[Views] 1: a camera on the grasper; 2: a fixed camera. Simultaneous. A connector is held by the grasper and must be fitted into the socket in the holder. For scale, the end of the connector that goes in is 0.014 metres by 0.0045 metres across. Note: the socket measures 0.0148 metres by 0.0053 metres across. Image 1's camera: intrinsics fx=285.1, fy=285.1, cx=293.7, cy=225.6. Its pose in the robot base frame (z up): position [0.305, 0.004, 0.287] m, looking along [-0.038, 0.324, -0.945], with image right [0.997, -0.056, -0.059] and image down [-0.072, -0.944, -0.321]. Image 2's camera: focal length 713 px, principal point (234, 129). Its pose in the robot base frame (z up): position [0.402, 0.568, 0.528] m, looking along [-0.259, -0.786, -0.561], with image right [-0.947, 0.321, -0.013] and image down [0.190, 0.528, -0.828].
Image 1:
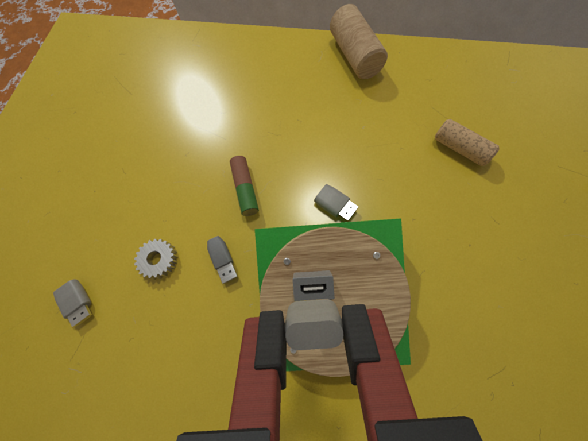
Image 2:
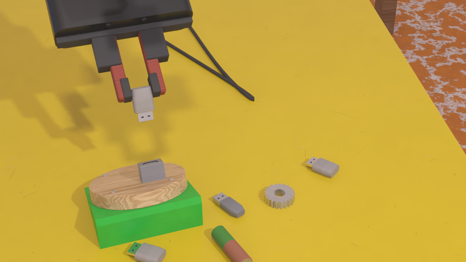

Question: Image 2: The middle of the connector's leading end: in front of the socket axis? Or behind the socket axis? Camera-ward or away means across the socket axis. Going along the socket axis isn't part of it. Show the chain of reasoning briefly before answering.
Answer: Image 2: tip at (145, 120), socket at (150, 162)
Image 1: tip at (311, 305), socket at (313, 288)
Let g be the gap along the axis, d the offset away from image 2's camera, and s the offset to the right in image 2
s ≈ 2.3 mm
In image 2 it looks 39.4 mm out along the axis: 0.96 g + 0.28 d = 39.4
In image 1 it looks 6.5 mm out along the axis: 0.24 g + 0.95 d - 0.19 s = 6.5
Solving: g = 42.0 mm, d = -3.3 mm
Answer: In front
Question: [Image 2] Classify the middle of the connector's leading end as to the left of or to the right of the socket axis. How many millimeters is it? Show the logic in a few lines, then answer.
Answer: Tip at (145, 120), socket at (150, 162)
Gap along the axis ≈ 42.1 mm
Pushed straight in, it lands at (152, 163)
Its miss has a component of 2.4 px to the right
Scale that way ≈ 1.06 px/mm
Offset = 2.4 / 1.06 = 2.3 mm
Answer: Right, 2.3 mm
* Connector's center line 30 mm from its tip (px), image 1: (314, 333)
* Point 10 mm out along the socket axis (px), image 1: (314, 293)
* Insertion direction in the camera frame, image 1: [0.04, -0.02, 1.00]
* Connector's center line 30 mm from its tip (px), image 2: (140, 89)
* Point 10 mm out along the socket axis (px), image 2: (148, 152)
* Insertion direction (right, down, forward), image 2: [0.12, 0.96, 0.26]
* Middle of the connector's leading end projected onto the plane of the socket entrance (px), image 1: (309, 282)
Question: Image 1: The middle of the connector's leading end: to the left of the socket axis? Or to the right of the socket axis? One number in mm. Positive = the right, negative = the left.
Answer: -2.1
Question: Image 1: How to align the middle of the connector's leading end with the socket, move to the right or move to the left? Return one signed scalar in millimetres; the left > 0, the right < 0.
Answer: -2.1
